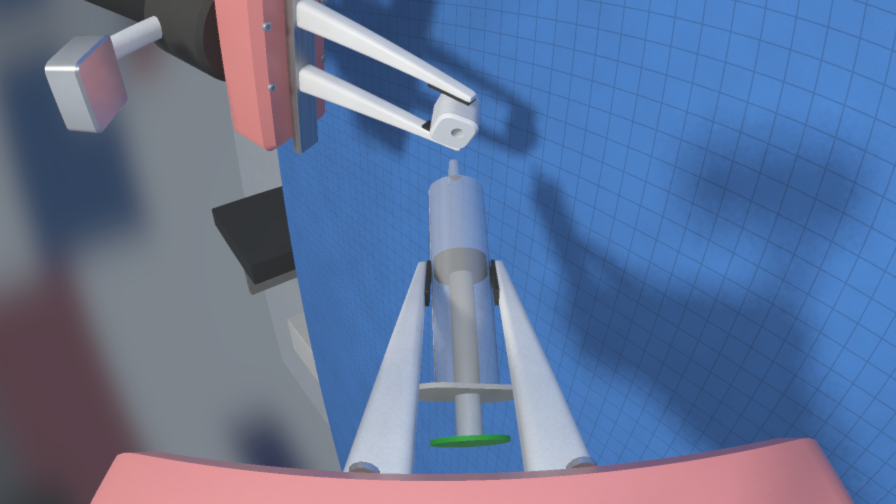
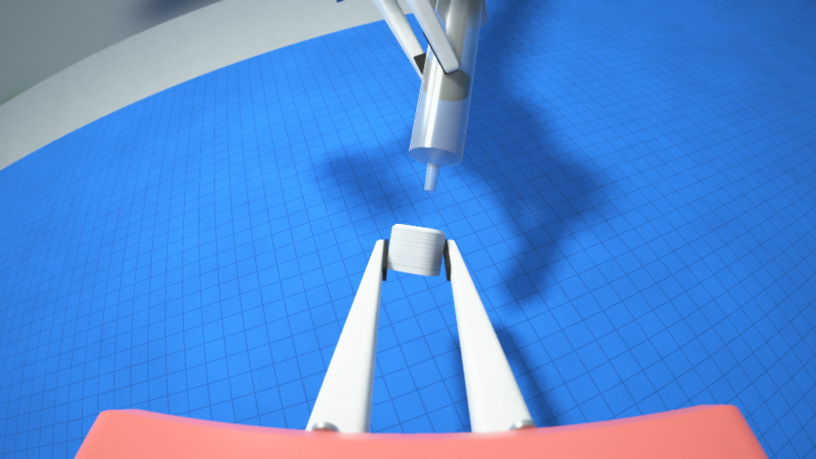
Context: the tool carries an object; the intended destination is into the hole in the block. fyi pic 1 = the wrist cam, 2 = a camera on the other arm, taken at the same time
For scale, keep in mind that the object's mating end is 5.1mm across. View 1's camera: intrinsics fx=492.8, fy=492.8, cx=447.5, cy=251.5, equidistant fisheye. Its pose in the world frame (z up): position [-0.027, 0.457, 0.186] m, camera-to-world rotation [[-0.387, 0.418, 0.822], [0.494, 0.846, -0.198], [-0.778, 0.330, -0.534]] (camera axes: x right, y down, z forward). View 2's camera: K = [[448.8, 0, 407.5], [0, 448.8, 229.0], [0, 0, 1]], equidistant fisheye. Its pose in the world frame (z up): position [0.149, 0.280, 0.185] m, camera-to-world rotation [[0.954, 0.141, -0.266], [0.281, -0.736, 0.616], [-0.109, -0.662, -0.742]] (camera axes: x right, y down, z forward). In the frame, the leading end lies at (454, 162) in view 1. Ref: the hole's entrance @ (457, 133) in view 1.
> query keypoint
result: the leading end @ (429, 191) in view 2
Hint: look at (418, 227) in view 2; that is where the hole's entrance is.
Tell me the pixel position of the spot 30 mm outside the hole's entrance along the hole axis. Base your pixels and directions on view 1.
(450, 193)
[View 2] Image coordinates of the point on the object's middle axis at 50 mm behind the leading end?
(448, 72)
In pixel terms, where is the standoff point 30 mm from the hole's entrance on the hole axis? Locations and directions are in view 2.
(430, 146)
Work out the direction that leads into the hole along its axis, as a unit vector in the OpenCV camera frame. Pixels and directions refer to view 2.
[-0.15, 0.99, -0.02]
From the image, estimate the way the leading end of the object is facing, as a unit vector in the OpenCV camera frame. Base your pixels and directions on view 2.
[-0.17, 0.97, -0.16]
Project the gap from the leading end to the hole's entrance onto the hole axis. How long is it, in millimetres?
14 mm
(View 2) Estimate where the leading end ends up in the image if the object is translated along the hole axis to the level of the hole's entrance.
(424, 228)
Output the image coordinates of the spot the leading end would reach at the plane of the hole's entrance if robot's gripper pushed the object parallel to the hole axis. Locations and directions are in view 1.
(457, 136)
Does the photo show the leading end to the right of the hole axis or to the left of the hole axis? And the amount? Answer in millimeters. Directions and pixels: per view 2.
Right, 2 mm
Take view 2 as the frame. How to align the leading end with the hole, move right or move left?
Left
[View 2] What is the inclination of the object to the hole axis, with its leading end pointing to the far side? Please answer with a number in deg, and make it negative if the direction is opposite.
-8
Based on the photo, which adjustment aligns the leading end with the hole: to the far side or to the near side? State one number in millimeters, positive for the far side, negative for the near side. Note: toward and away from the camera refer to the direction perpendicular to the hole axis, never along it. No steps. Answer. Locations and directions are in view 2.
0
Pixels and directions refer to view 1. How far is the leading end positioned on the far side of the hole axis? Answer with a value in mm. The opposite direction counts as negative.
2
